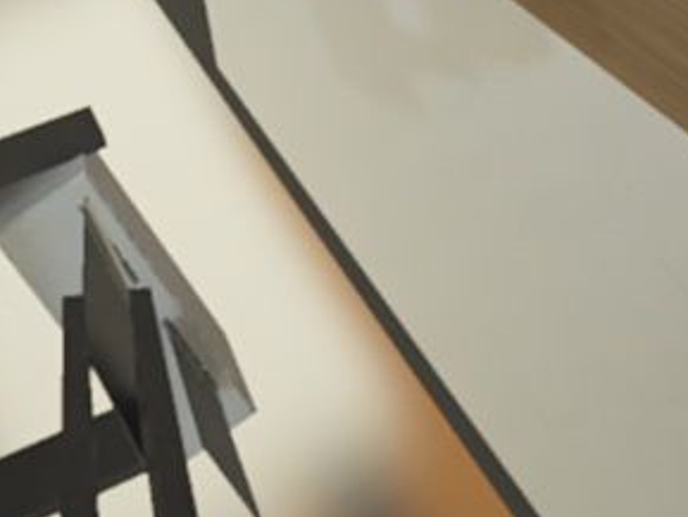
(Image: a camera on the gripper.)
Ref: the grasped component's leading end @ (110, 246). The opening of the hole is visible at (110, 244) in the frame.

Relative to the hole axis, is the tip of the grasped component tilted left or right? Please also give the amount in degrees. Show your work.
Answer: Tip at (110, 246)
30 mm back along its center line: (114, 367)
If it were straight, that would be at (136, 361)
The difference has a component of 23.0 px left
At about 6.67 px/mm, that's 23.0 / 6.67 = 3.4 mm
Its rear end leans asin(3.4 / 30) = 7° that way, so its tip points right
Final answer: Right, 7°

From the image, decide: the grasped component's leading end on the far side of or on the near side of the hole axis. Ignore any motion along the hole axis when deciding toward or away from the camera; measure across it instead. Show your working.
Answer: Tip at (110, 246), hole at (110, 244)
Gap along the axis ≈ 22.9 mm
Pushed straight in, it lands at (96, 186)
Its miss has a component of 60.3 px to the near side
Scale that way ≈ 4.21 px/mm
Offset = 60.3 / 4.21 = 14.3 mm
Final answer: Near side

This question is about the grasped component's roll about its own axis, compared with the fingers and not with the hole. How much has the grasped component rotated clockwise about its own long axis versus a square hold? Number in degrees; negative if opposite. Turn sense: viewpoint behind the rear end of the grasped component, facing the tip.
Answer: -21

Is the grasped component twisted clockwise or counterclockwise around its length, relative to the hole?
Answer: Clockwise
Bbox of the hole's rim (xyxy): [79, 203, 140, 285]
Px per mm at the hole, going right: 4.5
